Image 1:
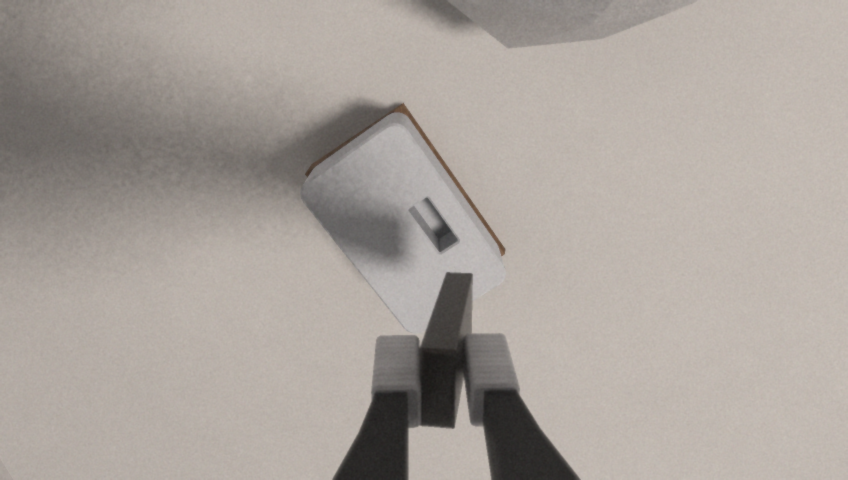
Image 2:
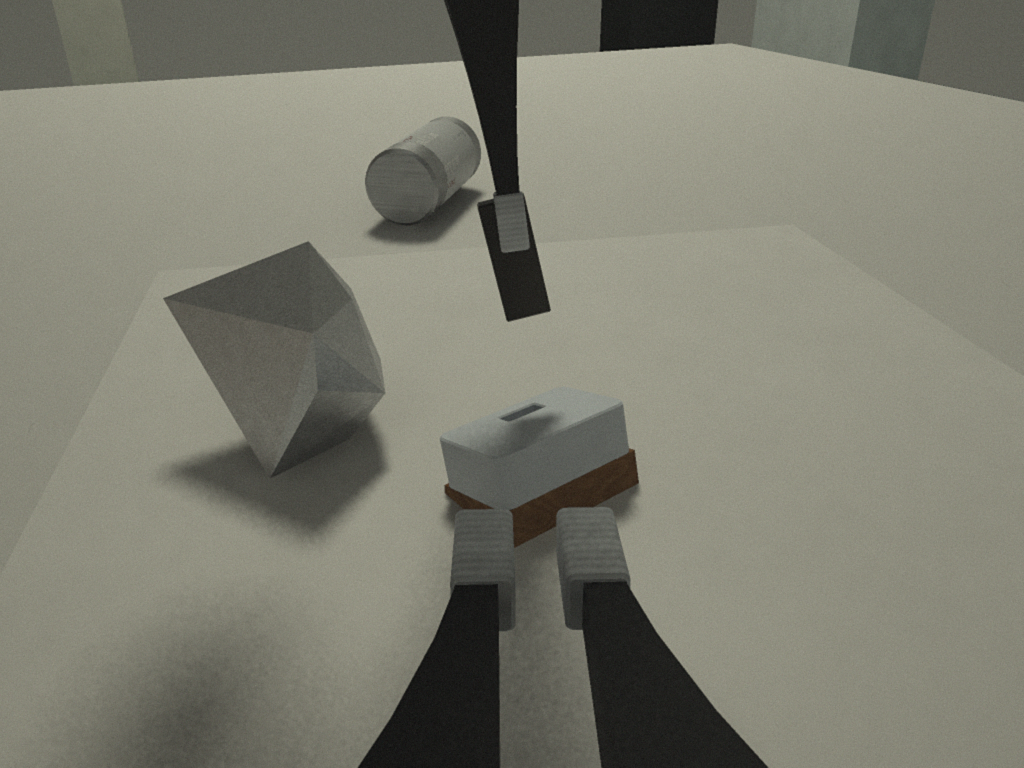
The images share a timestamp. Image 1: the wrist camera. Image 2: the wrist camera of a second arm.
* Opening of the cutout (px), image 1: (433, 225)
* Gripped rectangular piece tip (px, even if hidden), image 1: (459, 302)
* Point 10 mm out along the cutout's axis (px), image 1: (434, 239)
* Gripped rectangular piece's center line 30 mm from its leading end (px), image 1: (442, 367)
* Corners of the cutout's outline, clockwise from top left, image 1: (407, 210), (427, 197), (458, 241), (439, 253)
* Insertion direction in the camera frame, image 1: [0.00, -0.35, 0.94]
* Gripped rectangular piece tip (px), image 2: (528, 314)
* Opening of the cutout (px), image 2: (521, 411)
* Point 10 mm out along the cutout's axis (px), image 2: (516, 382)
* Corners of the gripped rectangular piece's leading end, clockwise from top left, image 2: (507, 316), (548, 306), (550, 311), (508, 322)
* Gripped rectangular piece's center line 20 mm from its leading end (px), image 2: (513, 255)
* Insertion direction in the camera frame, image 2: [0.16, 0.94, 0.30]
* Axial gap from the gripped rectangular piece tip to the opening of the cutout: 30.1 mm
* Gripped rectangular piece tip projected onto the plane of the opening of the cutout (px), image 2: (542, 403)
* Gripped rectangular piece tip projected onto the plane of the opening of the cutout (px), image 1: (453, 251)

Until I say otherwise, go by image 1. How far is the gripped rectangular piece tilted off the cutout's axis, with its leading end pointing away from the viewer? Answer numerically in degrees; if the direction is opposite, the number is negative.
5

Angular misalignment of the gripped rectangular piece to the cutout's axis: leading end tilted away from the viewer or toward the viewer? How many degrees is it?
Away, 5°

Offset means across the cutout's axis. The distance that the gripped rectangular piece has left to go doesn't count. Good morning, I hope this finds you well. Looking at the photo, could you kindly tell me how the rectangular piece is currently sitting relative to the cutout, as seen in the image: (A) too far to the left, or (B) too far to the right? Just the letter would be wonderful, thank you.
B

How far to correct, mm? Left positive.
4.5 mm

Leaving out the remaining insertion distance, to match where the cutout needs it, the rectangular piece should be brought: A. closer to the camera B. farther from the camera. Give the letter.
A

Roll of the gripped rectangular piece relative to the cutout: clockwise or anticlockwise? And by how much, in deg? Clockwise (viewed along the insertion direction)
Clockwise, 34°

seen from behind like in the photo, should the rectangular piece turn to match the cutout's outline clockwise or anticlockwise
anticlockwise

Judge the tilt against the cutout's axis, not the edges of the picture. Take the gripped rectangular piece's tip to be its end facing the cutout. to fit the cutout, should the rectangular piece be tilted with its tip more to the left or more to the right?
left
